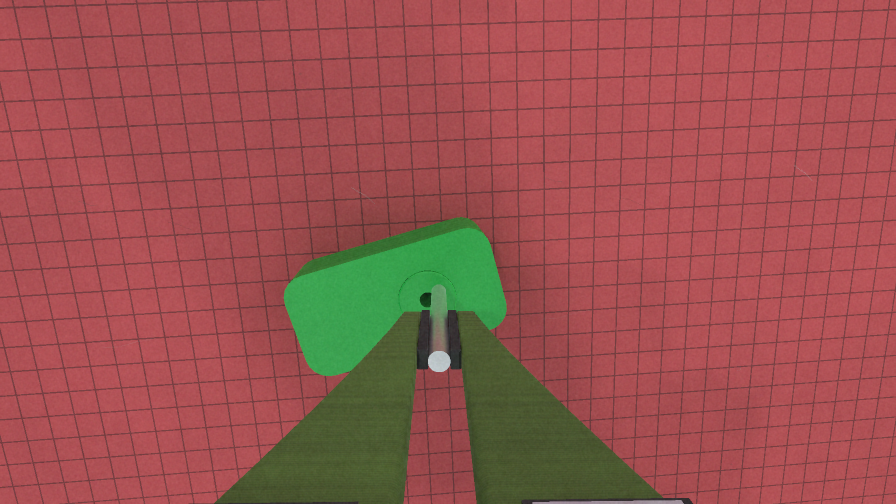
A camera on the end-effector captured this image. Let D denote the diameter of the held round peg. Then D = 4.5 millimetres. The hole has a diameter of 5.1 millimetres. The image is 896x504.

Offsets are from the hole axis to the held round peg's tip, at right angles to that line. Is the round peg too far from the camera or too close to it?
Too close to the camera, by 3.8 mm.
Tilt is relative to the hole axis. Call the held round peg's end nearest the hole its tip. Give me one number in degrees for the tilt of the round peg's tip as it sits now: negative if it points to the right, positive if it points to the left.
-2.6°
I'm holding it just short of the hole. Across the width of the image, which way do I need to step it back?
To the left.
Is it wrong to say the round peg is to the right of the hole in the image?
No
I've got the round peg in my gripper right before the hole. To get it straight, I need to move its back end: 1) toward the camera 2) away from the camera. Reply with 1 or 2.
2
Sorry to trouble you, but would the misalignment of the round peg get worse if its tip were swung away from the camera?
Yes
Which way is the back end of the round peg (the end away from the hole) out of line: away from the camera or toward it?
Toward it
